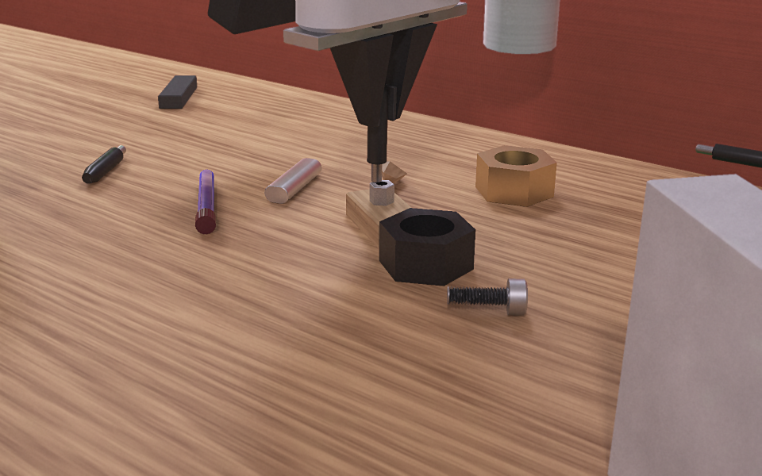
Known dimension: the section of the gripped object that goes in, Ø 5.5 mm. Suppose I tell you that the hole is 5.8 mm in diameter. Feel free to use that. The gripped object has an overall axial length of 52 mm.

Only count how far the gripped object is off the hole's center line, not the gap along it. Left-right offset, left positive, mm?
2.7 mm
